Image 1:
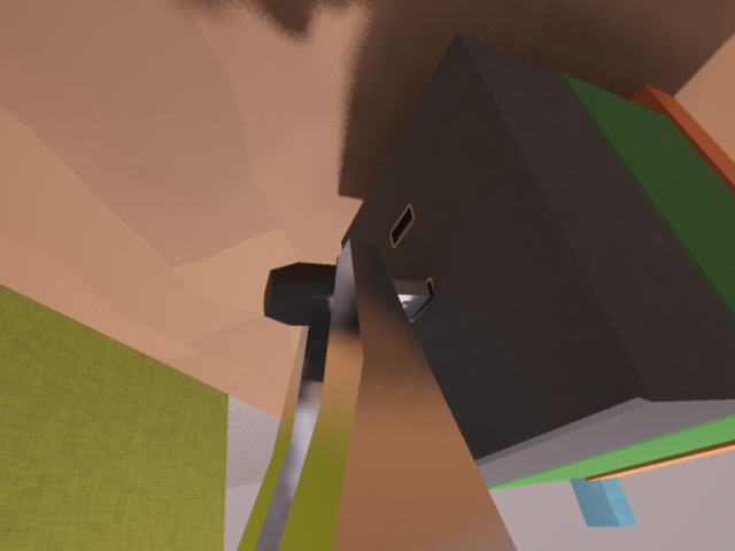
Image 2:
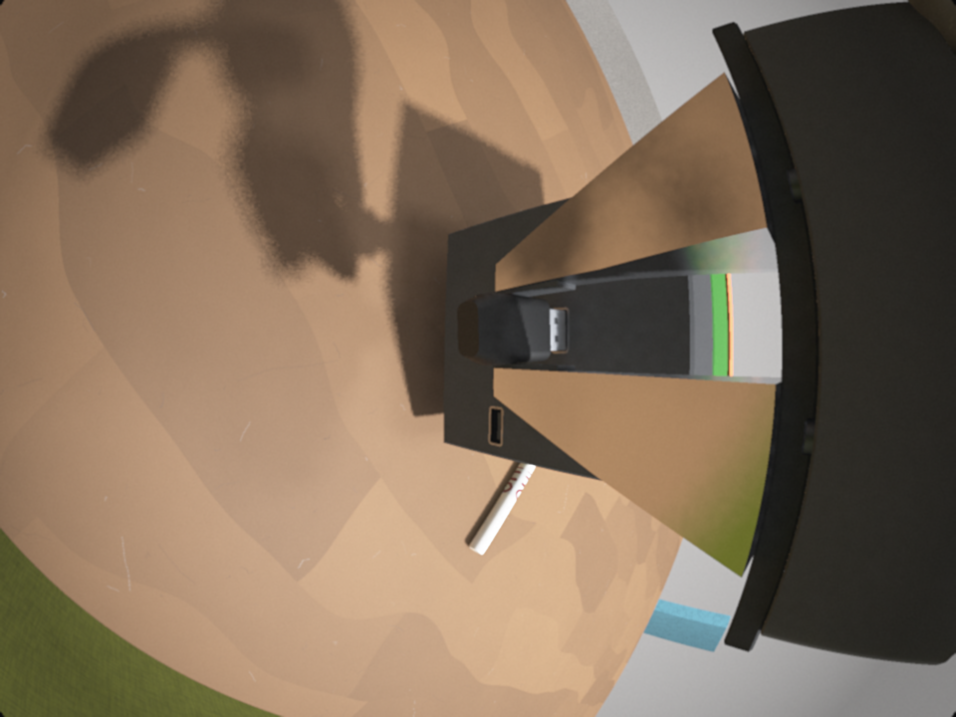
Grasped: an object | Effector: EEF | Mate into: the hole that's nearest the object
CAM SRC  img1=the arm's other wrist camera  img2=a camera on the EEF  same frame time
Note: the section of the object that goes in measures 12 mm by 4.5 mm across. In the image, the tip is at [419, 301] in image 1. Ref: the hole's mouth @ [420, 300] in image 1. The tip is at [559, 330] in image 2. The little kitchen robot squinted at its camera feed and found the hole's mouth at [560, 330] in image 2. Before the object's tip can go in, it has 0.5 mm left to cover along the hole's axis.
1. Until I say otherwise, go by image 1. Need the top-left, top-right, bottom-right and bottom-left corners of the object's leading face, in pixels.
[427, 281], [431, 296], [411, 319], [408, 305]

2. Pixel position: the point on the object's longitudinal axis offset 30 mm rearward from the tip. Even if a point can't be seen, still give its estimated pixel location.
[306, 295]

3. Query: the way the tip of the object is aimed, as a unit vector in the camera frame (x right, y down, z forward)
[0.93, 0.07, 0.35]

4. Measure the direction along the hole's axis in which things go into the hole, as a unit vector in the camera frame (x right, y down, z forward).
[0.91, 0.10, 0.40]

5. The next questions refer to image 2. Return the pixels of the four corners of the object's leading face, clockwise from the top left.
[553, 311], [565, 310], [566, 349], [554, 349]

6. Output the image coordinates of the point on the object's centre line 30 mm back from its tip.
[494, 329]

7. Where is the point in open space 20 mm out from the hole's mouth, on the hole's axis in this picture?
[520, 325]

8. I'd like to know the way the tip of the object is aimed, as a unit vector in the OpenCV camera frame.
[0.70, -0.05, 0.71]

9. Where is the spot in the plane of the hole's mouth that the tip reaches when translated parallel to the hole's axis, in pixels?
[560, 330]

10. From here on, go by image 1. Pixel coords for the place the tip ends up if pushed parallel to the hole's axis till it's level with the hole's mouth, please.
[420, 301]

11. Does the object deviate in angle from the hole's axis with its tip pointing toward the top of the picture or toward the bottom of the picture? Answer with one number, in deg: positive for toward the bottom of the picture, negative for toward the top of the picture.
-2

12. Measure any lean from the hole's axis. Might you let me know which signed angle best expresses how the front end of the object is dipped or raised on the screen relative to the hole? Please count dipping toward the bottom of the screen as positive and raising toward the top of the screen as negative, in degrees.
-2°

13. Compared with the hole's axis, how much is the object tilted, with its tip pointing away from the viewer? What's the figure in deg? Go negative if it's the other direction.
-3

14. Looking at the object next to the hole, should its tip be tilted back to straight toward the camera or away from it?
Its tip should be tilted back away from the camera.

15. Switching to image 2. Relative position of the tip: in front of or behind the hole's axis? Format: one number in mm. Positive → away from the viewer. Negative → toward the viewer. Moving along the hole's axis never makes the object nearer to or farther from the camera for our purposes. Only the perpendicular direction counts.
-0.2
